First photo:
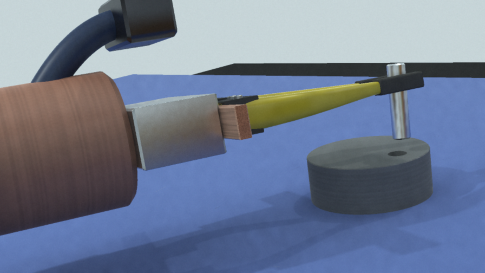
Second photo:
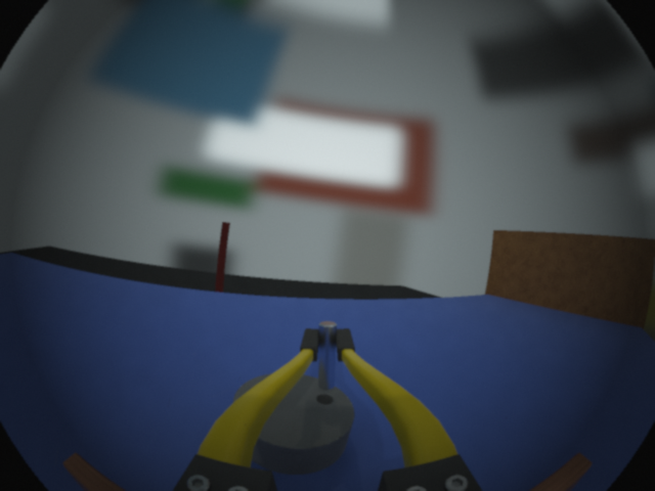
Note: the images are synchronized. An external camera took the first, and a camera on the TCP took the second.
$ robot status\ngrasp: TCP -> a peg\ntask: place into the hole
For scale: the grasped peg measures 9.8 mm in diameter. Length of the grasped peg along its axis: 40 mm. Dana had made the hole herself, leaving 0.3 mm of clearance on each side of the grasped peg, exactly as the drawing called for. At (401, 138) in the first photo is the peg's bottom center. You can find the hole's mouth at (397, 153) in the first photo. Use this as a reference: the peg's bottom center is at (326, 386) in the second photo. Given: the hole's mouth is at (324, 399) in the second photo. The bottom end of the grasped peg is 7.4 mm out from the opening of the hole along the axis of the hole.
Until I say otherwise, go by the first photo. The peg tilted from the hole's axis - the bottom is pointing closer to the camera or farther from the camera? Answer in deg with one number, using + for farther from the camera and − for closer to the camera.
-8
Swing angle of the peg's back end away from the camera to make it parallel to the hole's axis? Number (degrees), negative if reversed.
-8
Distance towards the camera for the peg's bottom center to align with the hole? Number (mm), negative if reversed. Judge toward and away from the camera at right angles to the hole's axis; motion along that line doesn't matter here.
+2.2
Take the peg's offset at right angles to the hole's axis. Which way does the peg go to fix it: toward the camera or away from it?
Toward the camera, 2.2 mm.
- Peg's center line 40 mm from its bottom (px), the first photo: (395, 64)
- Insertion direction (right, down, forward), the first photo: [0.13, 0.97, 0.22]
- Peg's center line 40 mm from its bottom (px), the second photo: (327, 324)
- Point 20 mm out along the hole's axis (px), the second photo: (329, 372)
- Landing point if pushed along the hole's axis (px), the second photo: (324, 395)
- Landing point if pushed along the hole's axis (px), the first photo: (403, 152)
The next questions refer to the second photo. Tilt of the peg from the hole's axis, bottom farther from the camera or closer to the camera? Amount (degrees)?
Closer, 4°
